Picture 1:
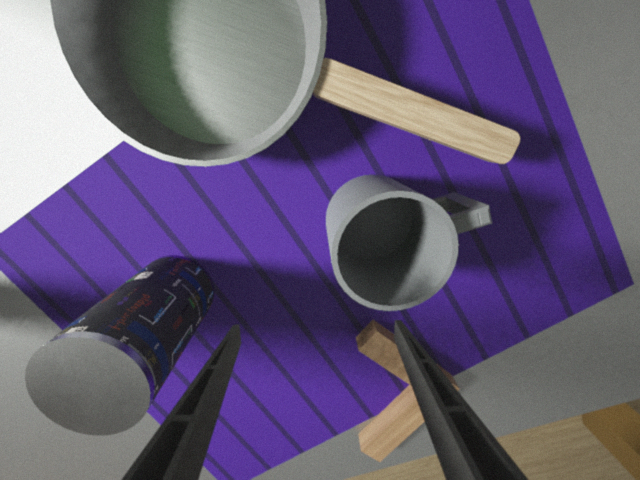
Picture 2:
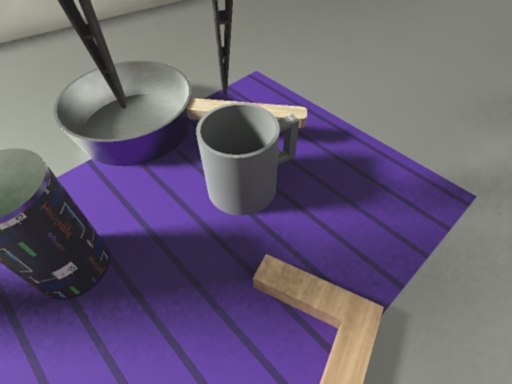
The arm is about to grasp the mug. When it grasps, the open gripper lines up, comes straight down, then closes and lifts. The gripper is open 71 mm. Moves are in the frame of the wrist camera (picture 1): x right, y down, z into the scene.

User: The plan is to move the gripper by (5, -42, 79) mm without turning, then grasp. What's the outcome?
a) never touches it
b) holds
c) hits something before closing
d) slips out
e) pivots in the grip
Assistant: b
